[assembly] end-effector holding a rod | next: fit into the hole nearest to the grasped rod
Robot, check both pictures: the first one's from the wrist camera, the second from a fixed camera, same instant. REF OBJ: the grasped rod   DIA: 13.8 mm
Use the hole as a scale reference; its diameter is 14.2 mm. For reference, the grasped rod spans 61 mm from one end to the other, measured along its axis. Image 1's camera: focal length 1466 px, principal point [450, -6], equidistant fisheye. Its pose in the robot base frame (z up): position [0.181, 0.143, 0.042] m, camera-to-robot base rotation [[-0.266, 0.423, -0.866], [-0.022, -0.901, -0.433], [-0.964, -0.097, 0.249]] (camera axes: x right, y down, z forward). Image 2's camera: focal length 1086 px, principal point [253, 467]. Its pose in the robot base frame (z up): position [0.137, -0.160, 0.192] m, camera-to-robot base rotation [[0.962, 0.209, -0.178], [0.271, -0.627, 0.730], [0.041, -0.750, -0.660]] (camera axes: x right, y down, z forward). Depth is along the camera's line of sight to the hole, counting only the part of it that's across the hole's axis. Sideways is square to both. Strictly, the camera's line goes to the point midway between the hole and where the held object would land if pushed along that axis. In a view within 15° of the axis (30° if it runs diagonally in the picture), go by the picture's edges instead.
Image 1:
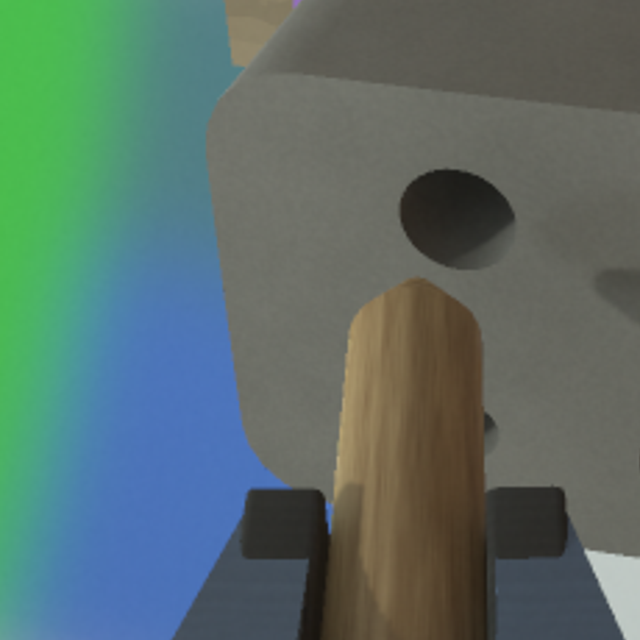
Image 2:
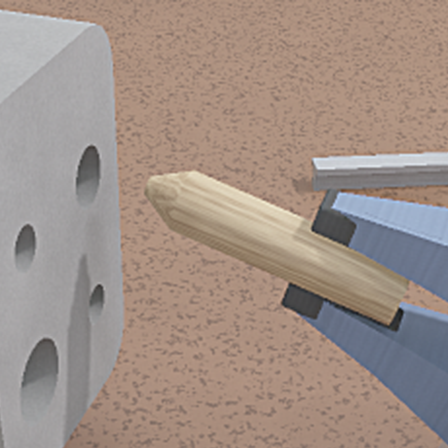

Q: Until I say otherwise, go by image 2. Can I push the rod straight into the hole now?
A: Not yet. Swing the rod's back end 13 degrees toward the top of the picture and 7 degrees toward the viewer, pivoting on its leading end. Move the rod 0.5 mm toward the bottom of the picture and 0.5 mm away from the viewer. Then push it straight in.
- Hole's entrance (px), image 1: [457, 220]
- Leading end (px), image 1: [417, 292]
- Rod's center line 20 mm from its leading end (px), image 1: [412, 415]
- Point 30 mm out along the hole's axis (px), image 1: [378, 384]
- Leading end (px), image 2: [147, 185]
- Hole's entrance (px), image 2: [88, 177]
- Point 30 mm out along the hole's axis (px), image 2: [217, 200]
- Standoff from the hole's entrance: 14.1 mm
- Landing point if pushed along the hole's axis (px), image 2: [87, 175]
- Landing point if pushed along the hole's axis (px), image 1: [451, 221]
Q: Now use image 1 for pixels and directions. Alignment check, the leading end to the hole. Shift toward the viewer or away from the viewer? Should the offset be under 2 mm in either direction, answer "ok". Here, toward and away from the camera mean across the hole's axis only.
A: ok
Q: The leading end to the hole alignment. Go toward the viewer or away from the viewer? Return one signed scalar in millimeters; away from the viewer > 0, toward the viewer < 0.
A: -0.5
